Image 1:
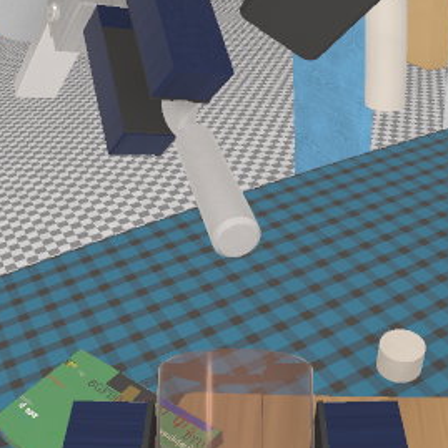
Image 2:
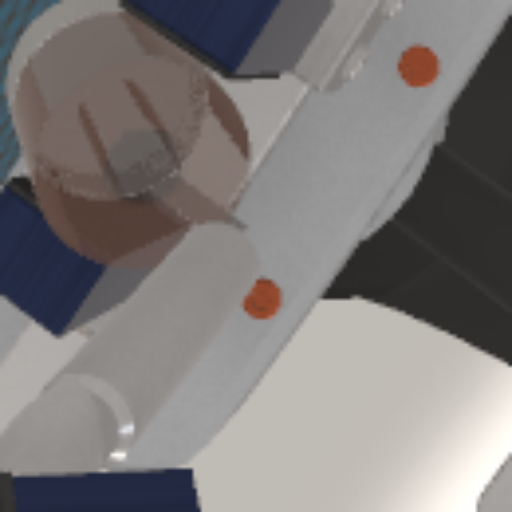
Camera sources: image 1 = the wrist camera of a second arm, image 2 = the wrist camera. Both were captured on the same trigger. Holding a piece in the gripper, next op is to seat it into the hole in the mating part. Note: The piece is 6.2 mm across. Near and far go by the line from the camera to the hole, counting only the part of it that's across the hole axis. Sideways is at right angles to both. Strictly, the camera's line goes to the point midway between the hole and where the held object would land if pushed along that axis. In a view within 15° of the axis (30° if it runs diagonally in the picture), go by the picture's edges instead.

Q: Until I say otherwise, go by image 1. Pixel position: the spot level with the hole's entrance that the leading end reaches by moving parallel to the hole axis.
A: (238, 361)
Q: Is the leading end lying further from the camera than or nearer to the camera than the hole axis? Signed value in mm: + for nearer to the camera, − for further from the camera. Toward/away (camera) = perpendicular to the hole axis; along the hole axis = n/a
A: +3
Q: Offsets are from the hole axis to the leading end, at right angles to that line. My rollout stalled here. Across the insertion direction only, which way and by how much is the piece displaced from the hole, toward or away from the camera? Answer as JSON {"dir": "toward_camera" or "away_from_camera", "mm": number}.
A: {"dir": "toward_camera", "mm": 3}
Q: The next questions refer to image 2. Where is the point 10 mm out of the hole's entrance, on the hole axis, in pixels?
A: (167, 214)
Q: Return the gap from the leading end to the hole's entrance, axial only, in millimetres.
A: 15 mm
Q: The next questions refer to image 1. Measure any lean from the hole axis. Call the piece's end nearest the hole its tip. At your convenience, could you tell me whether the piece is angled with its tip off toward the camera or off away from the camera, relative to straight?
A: Toward
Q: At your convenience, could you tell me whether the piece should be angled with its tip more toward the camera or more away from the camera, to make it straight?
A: Away
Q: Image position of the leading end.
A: (237, 240)
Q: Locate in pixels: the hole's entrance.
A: (235, 368)
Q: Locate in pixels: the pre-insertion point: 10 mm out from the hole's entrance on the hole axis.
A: (235, 290)
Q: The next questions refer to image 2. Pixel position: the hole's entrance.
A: (144, 168)
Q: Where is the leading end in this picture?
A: (221, 259)
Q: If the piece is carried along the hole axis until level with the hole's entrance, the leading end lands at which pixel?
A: (179, 184)
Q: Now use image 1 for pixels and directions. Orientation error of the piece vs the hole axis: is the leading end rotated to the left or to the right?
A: Right
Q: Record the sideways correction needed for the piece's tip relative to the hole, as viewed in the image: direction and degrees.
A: Left, 14°
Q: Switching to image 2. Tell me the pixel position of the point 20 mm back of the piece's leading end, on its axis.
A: (125, 373)
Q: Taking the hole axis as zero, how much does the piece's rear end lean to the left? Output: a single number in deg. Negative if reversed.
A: +25
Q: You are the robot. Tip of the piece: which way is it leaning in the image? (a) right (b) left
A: a
